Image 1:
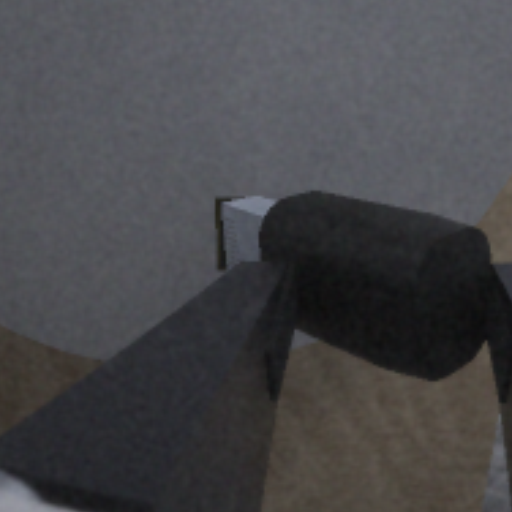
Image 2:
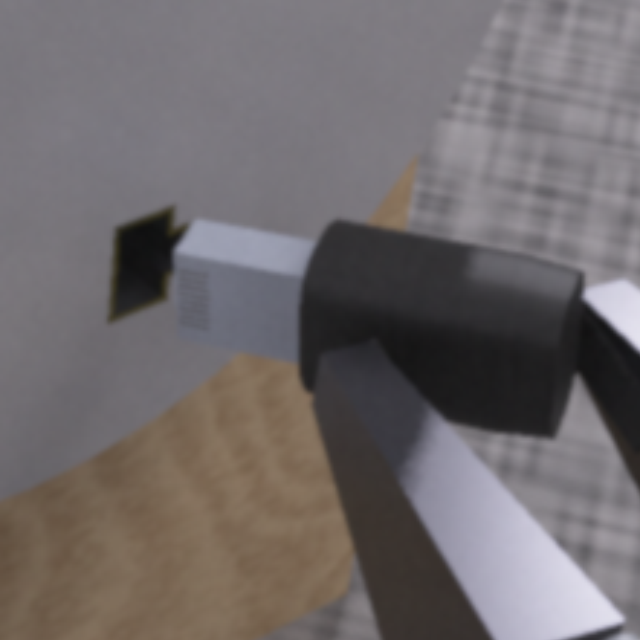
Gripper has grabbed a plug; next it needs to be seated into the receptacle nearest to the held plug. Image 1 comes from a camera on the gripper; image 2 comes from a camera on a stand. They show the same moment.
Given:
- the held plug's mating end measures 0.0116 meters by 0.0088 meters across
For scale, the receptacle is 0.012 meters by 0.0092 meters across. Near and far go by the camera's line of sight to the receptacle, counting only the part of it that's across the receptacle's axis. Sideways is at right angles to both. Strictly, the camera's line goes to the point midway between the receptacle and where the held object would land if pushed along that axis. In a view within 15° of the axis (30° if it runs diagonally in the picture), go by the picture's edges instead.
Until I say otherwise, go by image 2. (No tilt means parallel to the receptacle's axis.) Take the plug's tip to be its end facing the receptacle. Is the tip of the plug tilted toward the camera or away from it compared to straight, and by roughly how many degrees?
Toward the camera, 18°
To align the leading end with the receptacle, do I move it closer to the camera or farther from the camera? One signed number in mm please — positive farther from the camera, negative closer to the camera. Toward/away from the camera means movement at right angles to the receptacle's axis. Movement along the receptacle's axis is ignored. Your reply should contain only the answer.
2.4
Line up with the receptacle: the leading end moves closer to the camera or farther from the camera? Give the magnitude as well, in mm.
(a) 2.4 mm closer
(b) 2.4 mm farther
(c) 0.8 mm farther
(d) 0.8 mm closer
b
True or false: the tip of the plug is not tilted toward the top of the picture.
True
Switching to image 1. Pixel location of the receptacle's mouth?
(241, 235)
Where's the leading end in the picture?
(241, 234)
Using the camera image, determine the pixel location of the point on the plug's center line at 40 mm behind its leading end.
(444, 301)
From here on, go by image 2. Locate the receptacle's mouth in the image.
(141, 264)
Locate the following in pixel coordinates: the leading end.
(185, 278)
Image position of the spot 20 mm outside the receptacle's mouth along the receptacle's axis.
(254, 360)
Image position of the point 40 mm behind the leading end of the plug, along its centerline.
(552, 352)
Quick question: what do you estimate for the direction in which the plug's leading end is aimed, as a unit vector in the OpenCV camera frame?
[-0.91, -0.17, 0.38]
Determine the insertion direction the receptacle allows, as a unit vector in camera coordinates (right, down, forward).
[-0.56, -0.47, 0.68]
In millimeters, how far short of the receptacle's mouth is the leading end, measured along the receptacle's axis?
7.8 mm
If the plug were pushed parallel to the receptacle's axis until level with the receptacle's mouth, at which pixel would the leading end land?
(142, 242)
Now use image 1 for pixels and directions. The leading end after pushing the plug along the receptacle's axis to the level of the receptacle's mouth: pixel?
(240, 218)
